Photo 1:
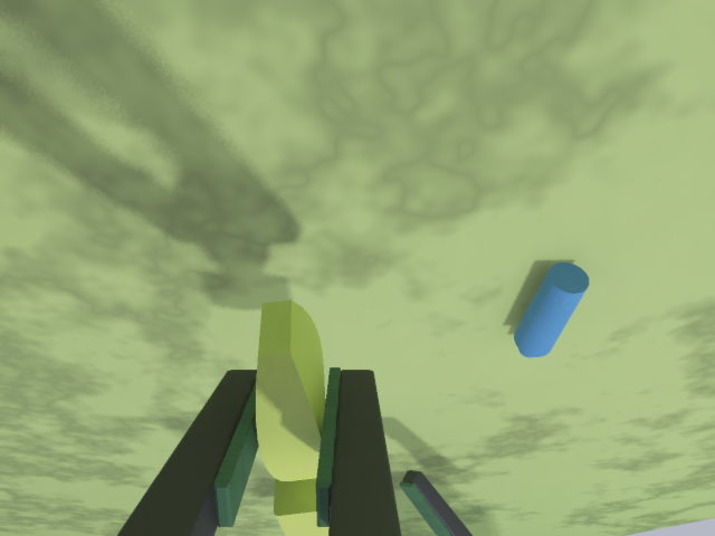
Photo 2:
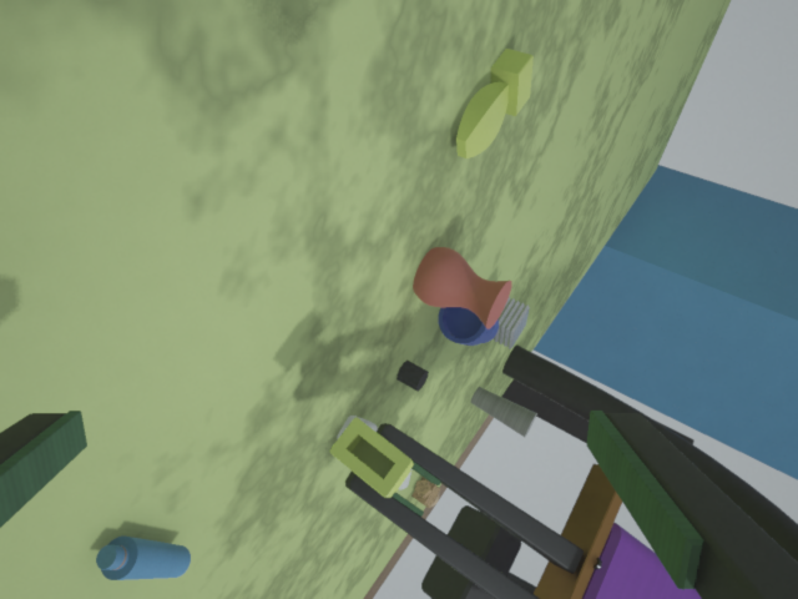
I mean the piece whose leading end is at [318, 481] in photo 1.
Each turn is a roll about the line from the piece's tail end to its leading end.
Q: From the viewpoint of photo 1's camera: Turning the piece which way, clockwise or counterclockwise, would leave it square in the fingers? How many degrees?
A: Clockwise, 5°
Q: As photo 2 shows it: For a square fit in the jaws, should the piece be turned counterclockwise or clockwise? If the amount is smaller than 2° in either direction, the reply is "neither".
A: Counterclockwise
